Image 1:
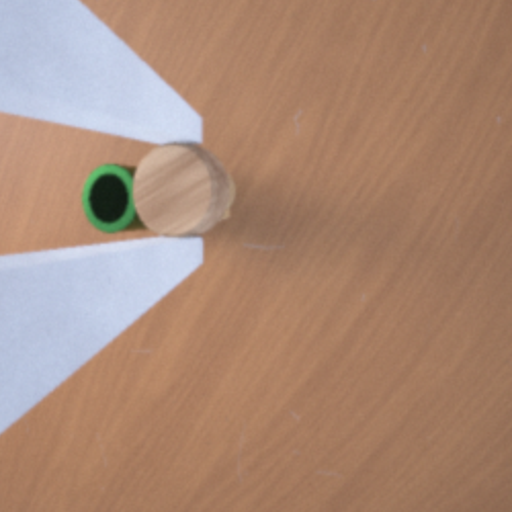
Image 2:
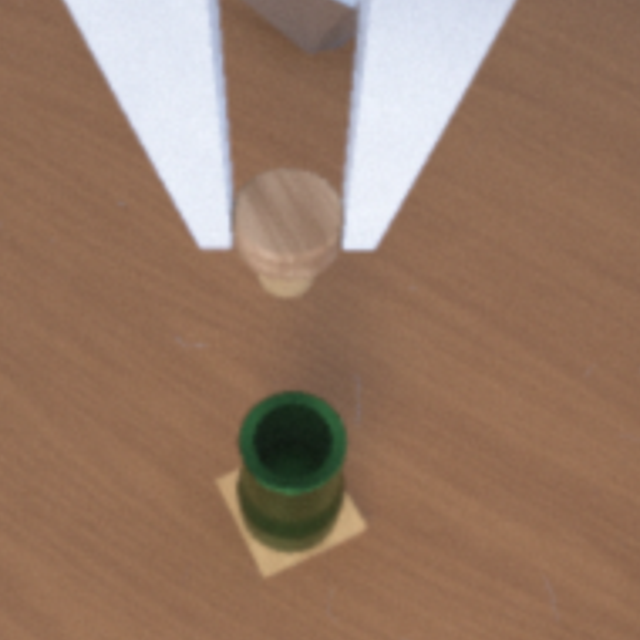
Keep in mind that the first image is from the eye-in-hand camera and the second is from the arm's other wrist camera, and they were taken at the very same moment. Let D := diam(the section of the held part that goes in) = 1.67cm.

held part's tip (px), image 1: [214, 190]
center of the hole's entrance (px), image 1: [108, 198]
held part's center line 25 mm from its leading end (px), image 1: [171, 189]
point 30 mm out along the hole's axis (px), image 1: [46, 197]
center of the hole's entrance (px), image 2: [292, 440]
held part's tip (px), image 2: [286, 272]
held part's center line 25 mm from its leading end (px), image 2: [288, 211]
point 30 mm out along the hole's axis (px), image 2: [295, 385]
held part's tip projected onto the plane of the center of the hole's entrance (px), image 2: [286, 279]
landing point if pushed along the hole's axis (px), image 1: [218, 191]
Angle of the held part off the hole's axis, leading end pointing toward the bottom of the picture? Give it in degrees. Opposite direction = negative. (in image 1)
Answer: -1
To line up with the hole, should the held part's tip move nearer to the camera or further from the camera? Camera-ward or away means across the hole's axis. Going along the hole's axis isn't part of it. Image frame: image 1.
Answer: further
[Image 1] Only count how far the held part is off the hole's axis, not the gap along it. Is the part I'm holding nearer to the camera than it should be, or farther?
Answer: It's nearer than it should be.
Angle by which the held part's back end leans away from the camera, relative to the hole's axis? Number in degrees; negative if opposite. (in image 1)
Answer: 1
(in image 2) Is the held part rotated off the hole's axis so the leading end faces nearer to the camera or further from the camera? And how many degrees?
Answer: further, 1 deg
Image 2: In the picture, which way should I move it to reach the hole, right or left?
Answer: right
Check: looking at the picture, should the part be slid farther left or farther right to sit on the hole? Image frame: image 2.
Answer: Farther right
